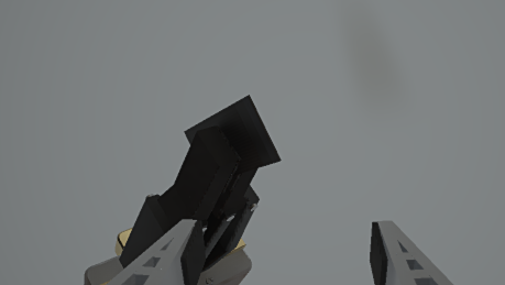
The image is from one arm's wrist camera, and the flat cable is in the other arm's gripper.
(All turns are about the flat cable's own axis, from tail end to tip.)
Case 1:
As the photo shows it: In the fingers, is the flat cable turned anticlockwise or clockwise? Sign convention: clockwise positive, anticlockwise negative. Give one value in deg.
-8
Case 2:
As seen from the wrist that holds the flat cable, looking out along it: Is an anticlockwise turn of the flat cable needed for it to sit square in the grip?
yes
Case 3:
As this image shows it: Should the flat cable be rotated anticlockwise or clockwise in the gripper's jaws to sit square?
clockwise
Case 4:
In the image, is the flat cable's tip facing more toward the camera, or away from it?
toward
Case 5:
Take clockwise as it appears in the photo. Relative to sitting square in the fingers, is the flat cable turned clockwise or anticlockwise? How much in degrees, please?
anticlockwise, 8°
